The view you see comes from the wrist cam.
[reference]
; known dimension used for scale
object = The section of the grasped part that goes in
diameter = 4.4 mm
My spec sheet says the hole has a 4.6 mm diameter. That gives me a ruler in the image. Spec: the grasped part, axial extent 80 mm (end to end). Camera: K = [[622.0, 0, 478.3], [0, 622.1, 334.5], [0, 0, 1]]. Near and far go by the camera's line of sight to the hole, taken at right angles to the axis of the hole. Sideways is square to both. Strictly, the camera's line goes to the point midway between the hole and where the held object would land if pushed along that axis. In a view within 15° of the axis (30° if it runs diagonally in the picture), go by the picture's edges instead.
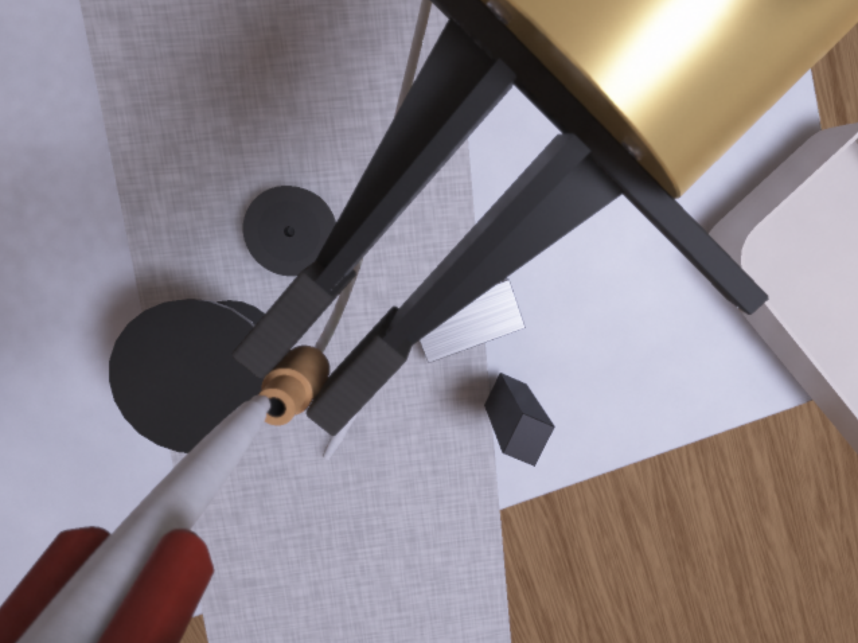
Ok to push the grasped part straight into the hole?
No. Move the grasped part 2.9 mm to the right. Then push it straight in.
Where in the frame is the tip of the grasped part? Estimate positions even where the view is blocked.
[264, 399]
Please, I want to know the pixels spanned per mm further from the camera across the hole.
4.0
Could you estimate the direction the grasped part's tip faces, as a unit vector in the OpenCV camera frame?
[0.04, -0.33, 0.94]
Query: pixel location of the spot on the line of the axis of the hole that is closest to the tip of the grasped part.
[274, 407]
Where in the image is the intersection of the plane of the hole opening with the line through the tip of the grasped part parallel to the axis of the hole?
[264, 399]
